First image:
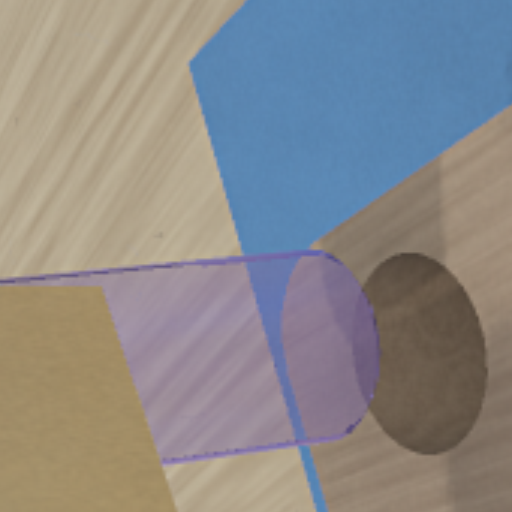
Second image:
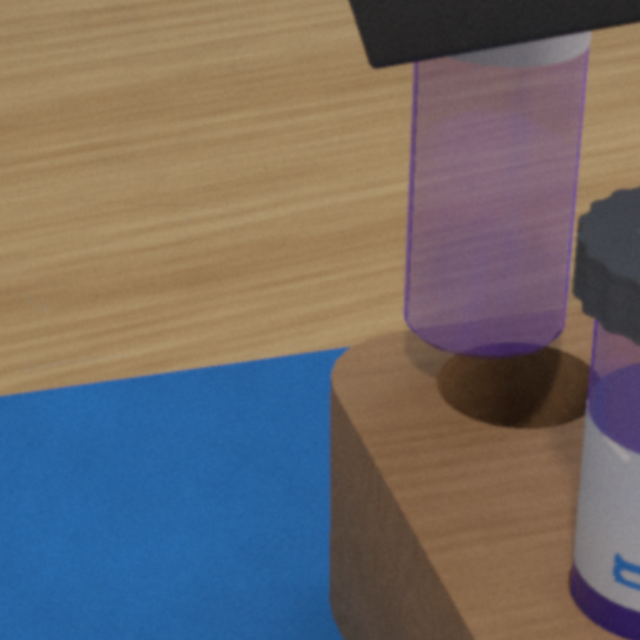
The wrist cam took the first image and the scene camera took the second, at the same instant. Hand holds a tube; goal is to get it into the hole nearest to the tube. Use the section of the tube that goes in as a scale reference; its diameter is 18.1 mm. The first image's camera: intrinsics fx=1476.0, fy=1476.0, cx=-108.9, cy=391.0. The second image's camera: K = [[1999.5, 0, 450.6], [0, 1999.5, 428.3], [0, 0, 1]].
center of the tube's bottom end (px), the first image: (324, 344)
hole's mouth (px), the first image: (415, 354)
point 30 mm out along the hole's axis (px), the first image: (126, 399)
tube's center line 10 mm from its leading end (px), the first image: (232, 355)
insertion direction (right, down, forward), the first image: [0.94, -0.14, 0.31]
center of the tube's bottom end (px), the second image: (483, 323)
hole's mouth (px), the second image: (519, 384)
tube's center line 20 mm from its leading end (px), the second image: (494, 158)
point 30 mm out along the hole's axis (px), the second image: (535, 139)
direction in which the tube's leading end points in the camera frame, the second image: [-0.05, 0.86, 0.52]
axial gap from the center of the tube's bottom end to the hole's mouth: 0.67 cm
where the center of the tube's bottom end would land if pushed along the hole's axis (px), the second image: (481, 375)
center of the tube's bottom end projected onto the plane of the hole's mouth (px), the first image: (383, 335)

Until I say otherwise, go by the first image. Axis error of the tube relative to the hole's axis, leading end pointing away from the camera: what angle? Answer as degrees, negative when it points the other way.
0.8

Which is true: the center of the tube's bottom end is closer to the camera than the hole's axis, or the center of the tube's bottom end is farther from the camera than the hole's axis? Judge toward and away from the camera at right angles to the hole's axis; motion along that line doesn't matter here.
farther

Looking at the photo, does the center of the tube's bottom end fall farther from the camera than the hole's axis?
yes

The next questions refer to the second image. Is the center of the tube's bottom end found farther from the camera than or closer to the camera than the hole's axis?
farther

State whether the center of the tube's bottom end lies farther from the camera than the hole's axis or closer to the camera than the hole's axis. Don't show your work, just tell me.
farther
